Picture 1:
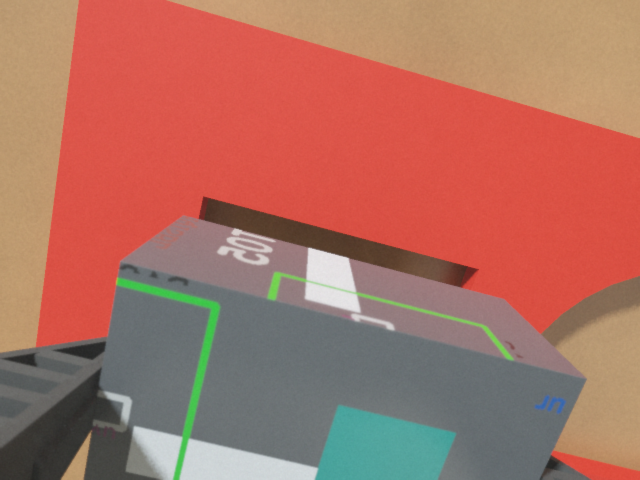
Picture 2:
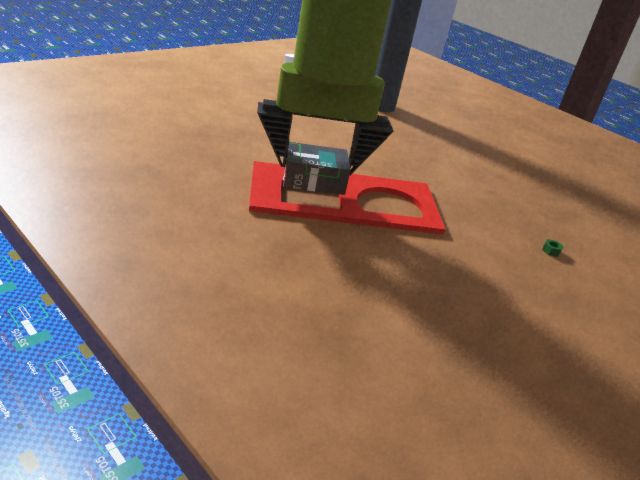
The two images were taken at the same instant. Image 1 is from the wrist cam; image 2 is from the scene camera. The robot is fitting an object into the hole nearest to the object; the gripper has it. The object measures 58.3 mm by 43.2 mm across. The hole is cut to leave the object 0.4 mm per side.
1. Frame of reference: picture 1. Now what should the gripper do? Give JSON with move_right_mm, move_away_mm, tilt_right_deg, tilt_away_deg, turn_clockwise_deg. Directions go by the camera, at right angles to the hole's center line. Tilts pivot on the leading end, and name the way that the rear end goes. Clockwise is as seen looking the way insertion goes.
{"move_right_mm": 0.1, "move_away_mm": -0.2, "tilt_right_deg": 0, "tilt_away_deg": 0, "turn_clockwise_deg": 0}
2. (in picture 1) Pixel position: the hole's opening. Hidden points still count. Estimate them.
[315, 327]
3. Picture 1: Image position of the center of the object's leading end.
[315, 364]
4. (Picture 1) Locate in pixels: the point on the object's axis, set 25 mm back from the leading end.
[314, 458]
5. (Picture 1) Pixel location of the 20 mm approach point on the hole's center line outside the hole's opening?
[315, 376]
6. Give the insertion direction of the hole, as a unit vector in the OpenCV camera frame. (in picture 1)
[0.00, -0.26, 0.96]
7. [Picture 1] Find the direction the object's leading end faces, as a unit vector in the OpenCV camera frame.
[0.00, -0.26, 0.96]
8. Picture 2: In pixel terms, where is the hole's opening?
[311, 194]
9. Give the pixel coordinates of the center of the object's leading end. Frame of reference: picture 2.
[313, 180]
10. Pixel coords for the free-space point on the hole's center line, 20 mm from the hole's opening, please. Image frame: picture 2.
[314, 176]
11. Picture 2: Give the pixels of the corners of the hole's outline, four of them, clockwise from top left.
[281, 179], [339, 187], [342, 209], [280, 201]
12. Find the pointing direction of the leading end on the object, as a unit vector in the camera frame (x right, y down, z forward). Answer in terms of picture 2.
[-0.16, 0.82, 0.54]
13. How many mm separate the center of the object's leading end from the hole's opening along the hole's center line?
15.5 mm
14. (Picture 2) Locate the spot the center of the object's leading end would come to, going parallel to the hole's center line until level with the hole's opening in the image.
[311, 194]
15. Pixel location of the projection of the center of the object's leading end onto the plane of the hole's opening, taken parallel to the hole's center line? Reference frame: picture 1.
[315, 329]
